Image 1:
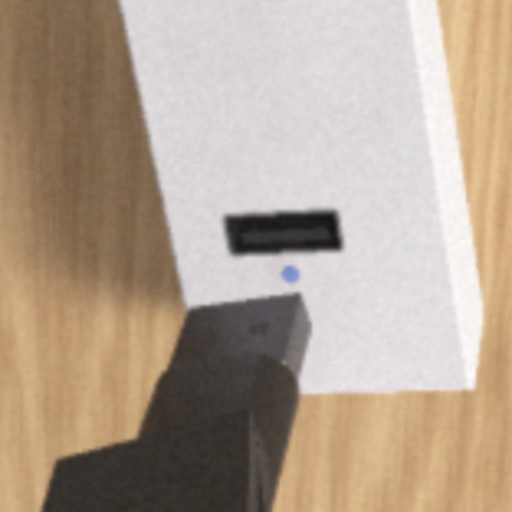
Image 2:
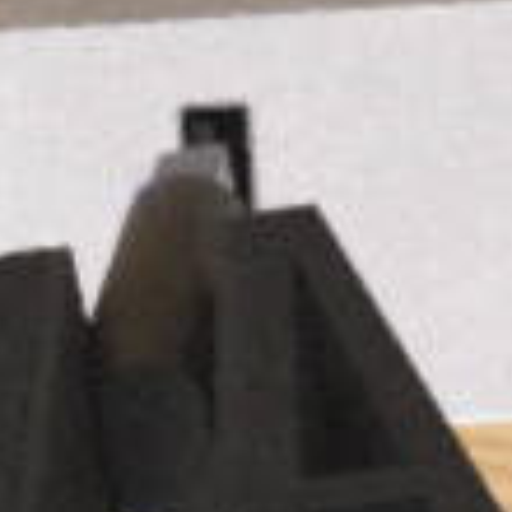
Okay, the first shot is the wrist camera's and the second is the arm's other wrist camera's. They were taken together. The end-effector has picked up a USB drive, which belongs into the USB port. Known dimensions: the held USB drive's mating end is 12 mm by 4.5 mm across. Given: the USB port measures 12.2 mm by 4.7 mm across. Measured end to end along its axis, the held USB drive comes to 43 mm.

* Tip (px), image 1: (250, 317)
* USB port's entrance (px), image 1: (283, 232)
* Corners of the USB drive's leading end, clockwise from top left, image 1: (187, 306), (301, 290), (313, 328), (200, 343)
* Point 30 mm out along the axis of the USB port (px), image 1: (231, 403)
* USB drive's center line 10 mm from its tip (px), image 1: (231, 377)
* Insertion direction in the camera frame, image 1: [0.22, -0.41, 0.89]
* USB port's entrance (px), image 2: (220, 191)
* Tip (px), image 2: (207, 237)
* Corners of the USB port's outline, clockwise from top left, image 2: (180, 108), (246, 104), (259, 274), (193, 278)
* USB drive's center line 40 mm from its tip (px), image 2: (165, 434)
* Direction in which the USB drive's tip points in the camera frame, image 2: [0.08, -0.06, 0.99]
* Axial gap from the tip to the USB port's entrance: 15.8 mm
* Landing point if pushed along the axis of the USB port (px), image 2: (219, 181)
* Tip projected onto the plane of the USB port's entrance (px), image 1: (276, 232)
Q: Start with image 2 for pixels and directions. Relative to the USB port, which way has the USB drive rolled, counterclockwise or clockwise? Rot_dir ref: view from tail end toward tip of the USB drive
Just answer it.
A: Counterclockwise
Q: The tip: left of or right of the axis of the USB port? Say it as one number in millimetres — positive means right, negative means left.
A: 0.0
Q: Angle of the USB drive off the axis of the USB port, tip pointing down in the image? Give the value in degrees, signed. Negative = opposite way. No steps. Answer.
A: 0
